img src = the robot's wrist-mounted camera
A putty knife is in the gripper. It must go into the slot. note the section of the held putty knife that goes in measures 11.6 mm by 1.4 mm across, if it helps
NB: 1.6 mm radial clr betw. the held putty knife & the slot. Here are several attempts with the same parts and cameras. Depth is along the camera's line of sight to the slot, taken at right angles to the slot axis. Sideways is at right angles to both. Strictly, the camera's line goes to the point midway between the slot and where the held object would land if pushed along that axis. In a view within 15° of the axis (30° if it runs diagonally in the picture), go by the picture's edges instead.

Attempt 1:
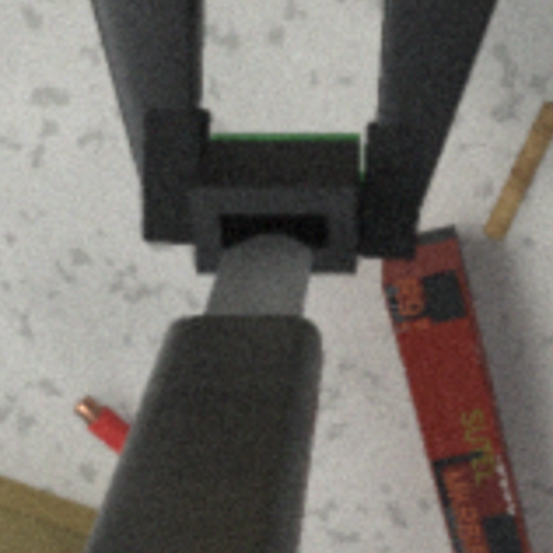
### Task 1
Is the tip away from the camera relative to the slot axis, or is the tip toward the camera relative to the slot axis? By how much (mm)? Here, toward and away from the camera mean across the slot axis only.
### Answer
0 mm

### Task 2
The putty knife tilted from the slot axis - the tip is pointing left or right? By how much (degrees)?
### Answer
0.0°

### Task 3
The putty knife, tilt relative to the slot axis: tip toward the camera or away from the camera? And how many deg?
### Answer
0.0°
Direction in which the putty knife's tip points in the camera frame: [0.00, -0.51, 0.86]
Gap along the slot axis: 2 mm

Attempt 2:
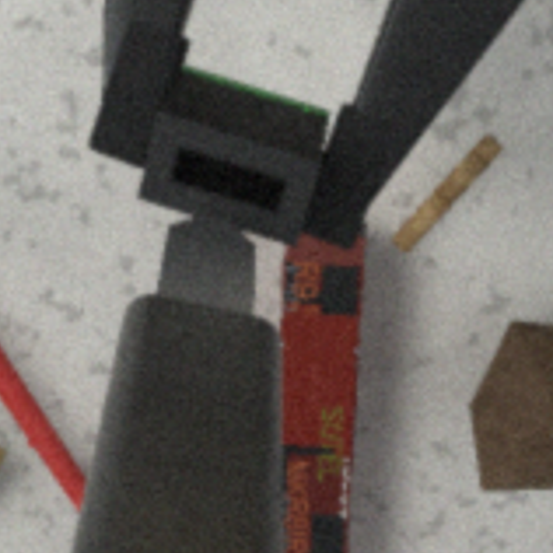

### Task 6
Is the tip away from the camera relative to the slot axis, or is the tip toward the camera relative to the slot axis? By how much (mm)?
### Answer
Away, 5 mm

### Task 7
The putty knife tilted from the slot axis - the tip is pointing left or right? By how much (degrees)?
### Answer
Left, 4.5°
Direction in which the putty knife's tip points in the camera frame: [-0.07, -0.53, 0.84]
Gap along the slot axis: 3 mm

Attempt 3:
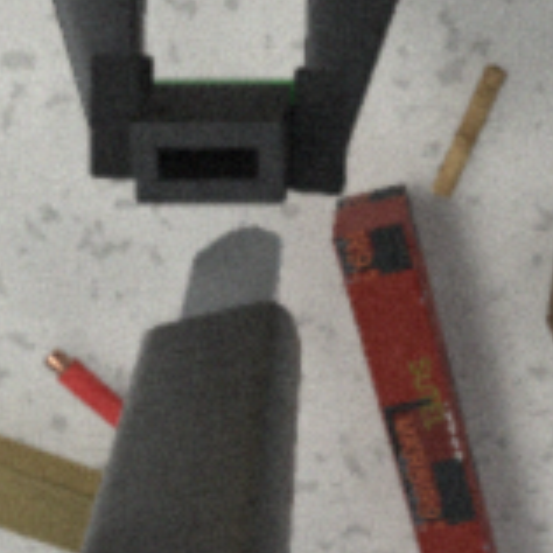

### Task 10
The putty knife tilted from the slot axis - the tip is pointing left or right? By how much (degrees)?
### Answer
Left, 2.3°
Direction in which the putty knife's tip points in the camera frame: [-0.04, -0.52, 0.85]
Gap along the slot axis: 26 mm

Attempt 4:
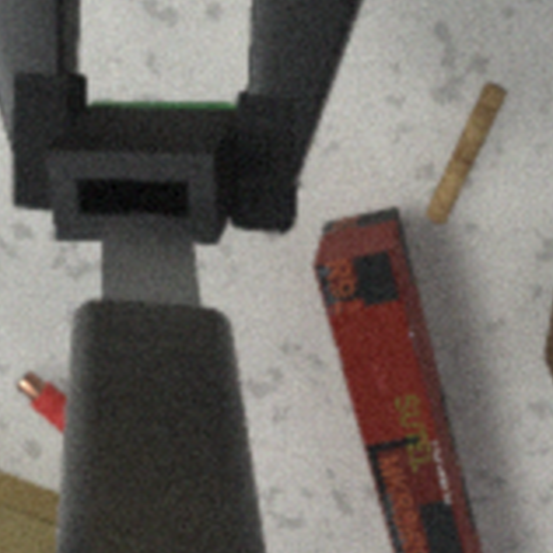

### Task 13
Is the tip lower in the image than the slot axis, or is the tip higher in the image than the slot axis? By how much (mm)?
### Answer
Lower, 2 mm

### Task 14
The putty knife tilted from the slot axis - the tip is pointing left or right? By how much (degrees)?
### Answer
Left, 11.5°

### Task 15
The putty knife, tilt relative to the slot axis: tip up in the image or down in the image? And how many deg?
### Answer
Up, 1.9°
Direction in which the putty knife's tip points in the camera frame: [-0.16, -0.53, 0.83]
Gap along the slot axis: 2 mm

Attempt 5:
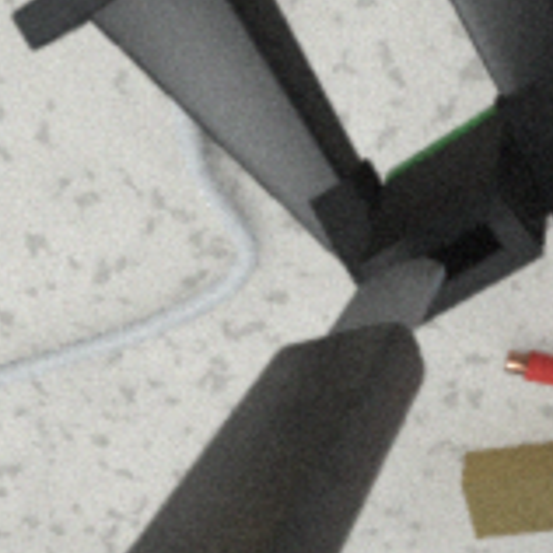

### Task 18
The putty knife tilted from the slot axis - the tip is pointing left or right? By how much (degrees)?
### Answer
Right, 5.6°

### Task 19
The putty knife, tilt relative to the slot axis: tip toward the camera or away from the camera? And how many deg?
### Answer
Away, 12.0°
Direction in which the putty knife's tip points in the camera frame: [0.18, -0.47, 0.86]
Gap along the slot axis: 2 mm

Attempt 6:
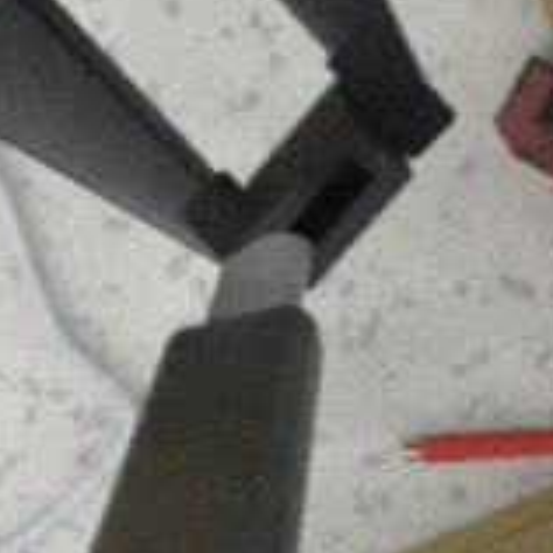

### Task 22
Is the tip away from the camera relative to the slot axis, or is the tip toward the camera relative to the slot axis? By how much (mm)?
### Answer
Away, 1 mm

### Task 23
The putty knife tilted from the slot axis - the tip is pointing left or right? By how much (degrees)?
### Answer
Right, 4.9°

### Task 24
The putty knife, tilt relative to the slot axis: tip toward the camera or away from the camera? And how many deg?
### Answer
0.0°
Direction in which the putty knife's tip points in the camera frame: [0.00, -0.51, 0.86]
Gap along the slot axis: 10 mm

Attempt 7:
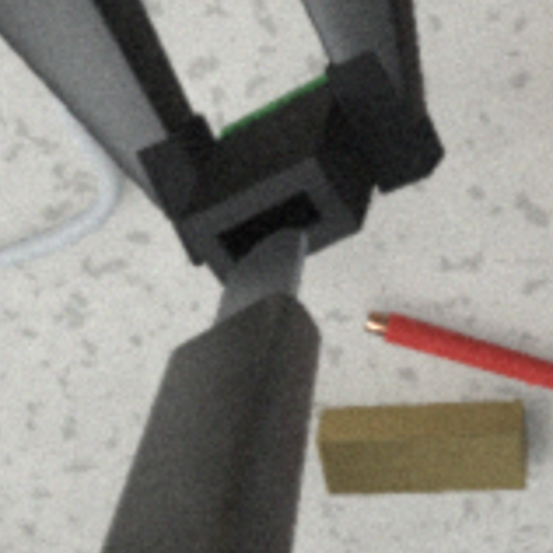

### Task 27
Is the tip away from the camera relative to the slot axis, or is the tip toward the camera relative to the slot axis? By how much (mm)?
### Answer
Away, 1 mm

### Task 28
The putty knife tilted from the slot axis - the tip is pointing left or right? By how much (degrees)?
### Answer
Left, 2.0°

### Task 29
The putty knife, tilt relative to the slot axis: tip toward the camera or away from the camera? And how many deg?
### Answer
Away, 14.4°
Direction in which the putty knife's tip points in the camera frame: [0.00, -0.51, 0.86]
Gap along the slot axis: 1 mm

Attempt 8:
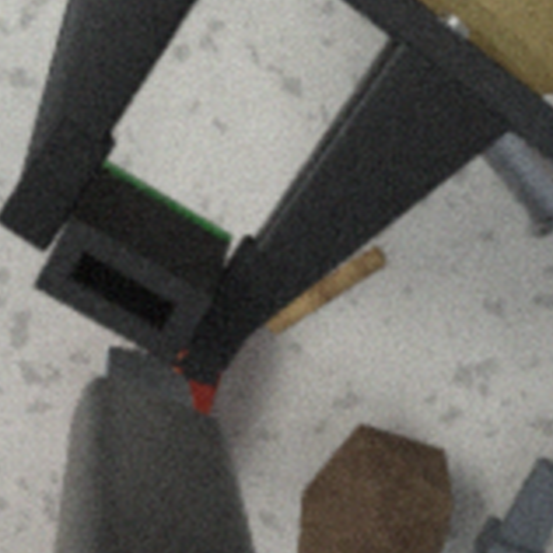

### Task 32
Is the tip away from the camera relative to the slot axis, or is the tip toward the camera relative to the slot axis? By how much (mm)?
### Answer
Away, 4 mm

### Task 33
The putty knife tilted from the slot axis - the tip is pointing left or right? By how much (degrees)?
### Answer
Left, 4.5°

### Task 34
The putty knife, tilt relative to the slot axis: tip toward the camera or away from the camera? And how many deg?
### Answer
Away, 13.2°
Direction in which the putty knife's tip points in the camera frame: [-0.17, -0.35, 0.92]
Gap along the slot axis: 8 mm
